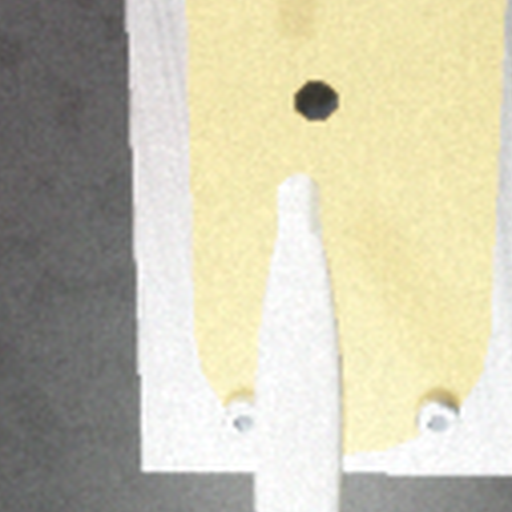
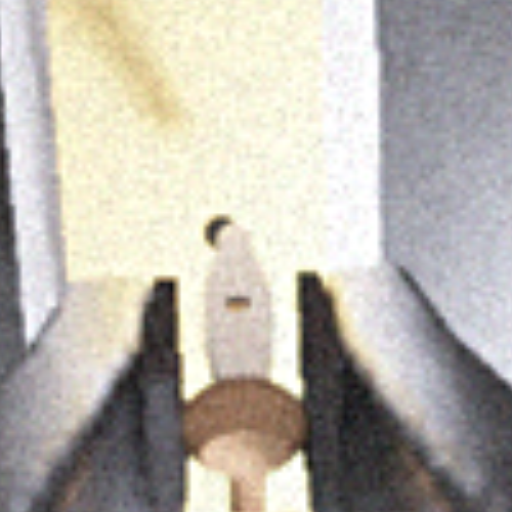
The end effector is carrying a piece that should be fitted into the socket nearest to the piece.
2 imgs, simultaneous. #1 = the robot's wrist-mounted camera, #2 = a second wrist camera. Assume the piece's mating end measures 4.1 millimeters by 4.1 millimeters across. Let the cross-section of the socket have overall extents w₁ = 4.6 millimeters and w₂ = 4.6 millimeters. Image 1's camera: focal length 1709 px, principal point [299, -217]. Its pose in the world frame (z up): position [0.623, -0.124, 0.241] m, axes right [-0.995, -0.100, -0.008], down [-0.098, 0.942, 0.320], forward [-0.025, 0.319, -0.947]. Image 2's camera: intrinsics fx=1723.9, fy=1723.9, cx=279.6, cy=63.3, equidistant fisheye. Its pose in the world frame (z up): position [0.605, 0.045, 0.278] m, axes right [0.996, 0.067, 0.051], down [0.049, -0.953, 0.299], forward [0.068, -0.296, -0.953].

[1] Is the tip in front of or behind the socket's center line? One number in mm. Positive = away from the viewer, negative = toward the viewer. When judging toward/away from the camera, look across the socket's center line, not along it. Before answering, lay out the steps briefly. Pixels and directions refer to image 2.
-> Image 2: tip at [234, 240], socket at [220, 232]
Image 1: tip at [299, 191], socket at [316, 101]
Let g be the gap along the axis, d the offset away from image 2's camera, and s the offset to the right in image 2
s ≈ 1.6 mm
In image 2 it looks 1.0 mm out along the axis: 0.39 g + 0.92 d - 0.01 s = 1.0
In image 1 it looks 8.7 mm out along the axis: 0.49 g - 0.87 d = 8.7
Solving: g = 11.2 mm, d = -3.7 mm
So: -3.7
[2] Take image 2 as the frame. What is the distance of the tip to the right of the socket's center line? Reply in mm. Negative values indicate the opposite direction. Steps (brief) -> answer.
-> Tip at [234, 240], socket at [220, 232]
Gap along the axis ≈ 11.2 mm
Pushed straight in, it lands at [232, 203]
Its miss has a component of 13.2 px to the right
Scale that way ≈ 8.23 px/mm
Offset = 13.2 / 8.23 = 1.6 mm
So: +1.6
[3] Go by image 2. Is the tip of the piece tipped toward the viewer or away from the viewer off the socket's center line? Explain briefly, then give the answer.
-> Tip at [234, 240]
50 mm back along its center line: [242, 396]
If it were straight, that would be at [249, 461]
The difference has a component of 63.5 px toward the viewer
At about 9.82 px/mm, that's 63.5 / 9.82 = 6.5 mm
Its tail end leans asin(6.5 / 50) = 7° that way, so its tip points away from the viewer
So: away
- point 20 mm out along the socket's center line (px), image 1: [316, 209]
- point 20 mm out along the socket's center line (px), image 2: [224, 302]
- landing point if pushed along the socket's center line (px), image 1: [300, 132]
